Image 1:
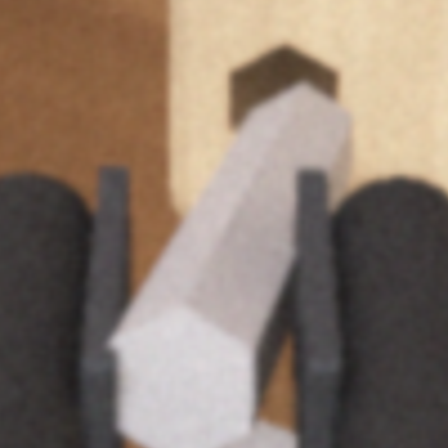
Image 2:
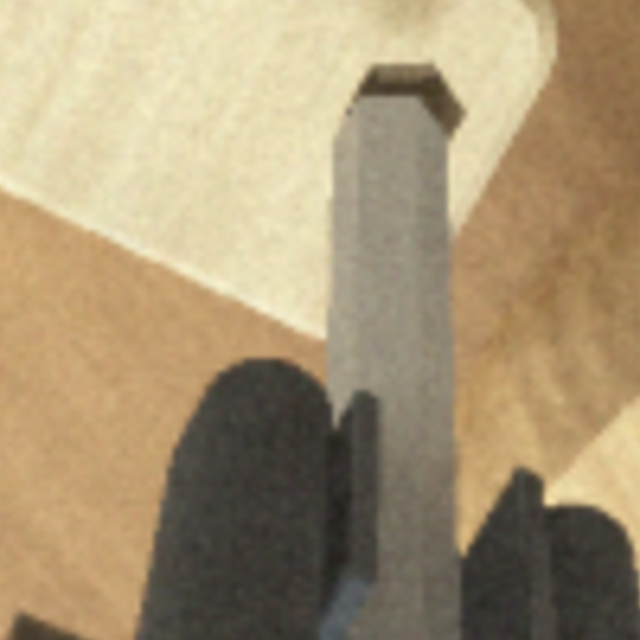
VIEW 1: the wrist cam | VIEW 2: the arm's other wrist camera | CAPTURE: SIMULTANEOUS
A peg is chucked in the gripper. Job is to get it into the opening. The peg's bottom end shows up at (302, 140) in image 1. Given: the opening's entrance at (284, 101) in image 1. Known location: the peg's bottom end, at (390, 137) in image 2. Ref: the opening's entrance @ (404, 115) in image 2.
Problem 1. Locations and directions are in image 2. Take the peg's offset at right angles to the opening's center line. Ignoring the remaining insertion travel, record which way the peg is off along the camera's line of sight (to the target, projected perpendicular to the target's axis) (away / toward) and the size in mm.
Toward, 0.7 mm

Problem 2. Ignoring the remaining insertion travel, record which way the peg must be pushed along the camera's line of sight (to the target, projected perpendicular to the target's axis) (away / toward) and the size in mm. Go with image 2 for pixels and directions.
Away, 0.7 mm

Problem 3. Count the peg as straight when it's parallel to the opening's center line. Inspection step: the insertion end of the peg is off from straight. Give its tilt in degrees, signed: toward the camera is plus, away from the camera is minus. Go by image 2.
15°
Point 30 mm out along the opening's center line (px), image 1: (291, 255)
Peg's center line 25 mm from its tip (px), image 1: (270, 205)
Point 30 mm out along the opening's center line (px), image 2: (402, 233)
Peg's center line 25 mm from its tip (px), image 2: (389, 311)
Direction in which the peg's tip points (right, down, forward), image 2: [-0.02, -0.64, 0.76]
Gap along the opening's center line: 8.3 mm
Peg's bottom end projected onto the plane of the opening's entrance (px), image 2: (390, 108)
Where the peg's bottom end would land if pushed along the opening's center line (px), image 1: (300, 101)
